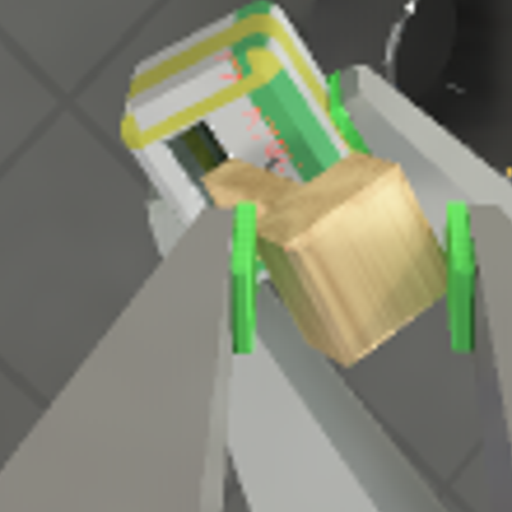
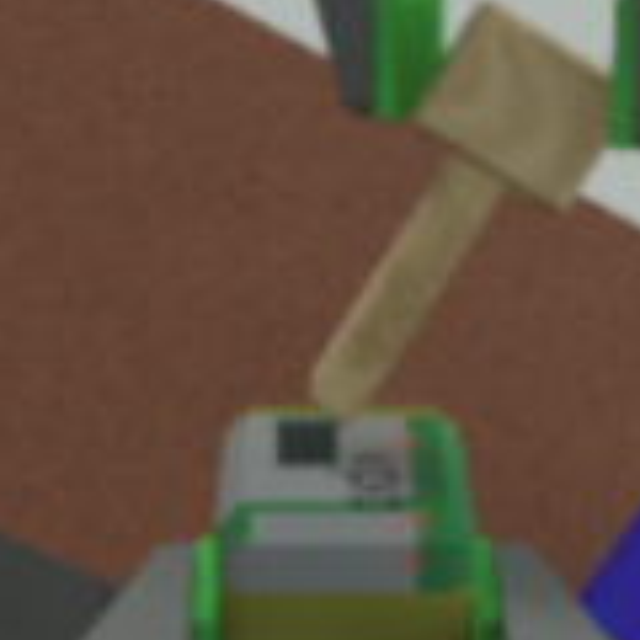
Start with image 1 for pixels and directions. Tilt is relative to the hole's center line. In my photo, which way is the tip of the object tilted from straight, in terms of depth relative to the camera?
Away from the camera
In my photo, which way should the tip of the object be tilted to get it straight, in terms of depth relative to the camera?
Toward the camera
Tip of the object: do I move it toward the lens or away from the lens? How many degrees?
Toward the lens, 21.9°
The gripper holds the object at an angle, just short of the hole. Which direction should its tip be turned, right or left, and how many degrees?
Right, 23.0 degrees
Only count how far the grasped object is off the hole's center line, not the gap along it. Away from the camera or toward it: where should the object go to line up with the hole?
Toward it
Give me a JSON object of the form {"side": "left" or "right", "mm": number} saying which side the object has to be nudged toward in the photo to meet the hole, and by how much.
{"side": "left", "mm": 4.2}
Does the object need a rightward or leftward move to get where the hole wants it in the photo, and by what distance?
Leftward, 4.2 mm
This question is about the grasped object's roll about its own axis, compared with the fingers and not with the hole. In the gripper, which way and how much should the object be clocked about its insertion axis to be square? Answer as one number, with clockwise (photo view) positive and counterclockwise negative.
29.0°
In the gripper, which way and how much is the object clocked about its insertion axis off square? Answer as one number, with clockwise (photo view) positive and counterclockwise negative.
-29.0°
